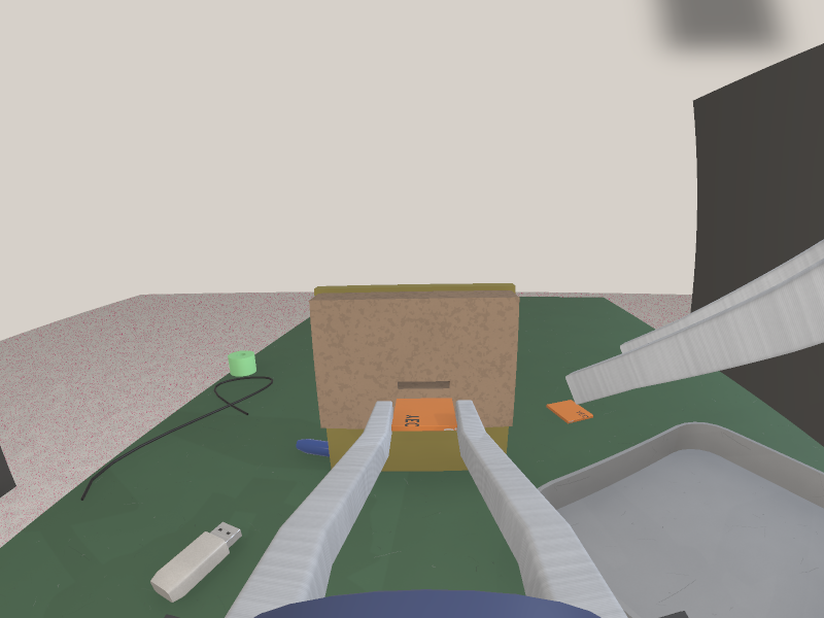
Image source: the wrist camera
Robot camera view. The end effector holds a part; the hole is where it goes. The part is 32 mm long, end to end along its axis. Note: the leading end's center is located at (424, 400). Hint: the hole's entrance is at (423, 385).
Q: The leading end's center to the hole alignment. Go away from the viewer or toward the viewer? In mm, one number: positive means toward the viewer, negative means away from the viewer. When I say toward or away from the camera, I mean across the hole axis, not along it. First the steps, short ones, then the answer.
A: Leading end at (424, 400), hole at (423, 385)
Gap along the axis ≈ 25.8 mm
Pushed straight in, it lands at (424, 378)
Its miss has a component of 6.6 px toward the viewer
Scale that way ≈ 1.86 px/mm
Offset = 6.6 / 1.86 = 3.5 mm
Final answer: -3.5
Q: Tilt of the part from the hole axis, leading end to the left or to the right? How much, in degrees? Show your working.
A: Leading end at (424, 400)
30 mm back along its center line: (424, 426)
If it were straight, that would be at (424, 433)
The difference has a component of 0.1 px to the left
At about 2.71 px/mm, that's 0.1 / 2.71 = 0.0 mm
Its tail end leans asin(0.0 / 30) = 0° that way
Final answer: 0 degrees
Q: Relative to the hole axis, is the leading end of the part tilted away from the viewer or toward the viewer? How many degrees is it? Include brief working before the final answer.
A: If it were straight, the part would be seen about 25° from end-on
It's seen about 19° from end-on
Its tail end leans 25 - 19 = 6° toward the viewer, so its leading end points away from the viewer
Final answer: 6 degrees away
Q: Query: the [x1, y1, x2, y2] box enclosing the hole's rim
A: [397, 381, 449, 389]
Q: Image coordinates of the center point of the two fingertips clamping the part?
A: (424, 413)
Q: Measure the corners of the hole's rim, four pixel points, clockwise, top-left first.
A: (397, 381), (449, 381), (449, 388), (397, 389)
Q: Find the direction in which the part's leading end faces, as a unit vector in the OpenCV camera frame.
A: [0.02, -0.12, 0.99]
